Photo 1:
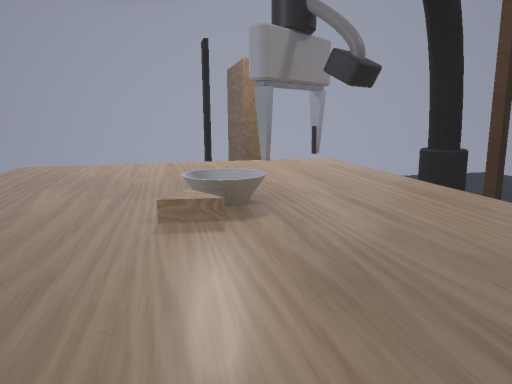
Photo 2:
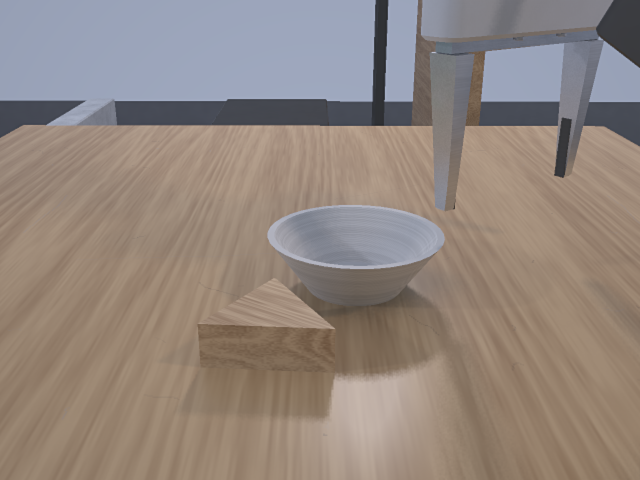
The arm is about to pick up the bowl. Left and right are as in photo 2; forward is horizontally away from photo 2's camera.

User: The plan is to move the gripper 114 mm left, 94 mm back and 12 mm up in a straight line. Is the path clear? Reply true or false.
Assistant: true
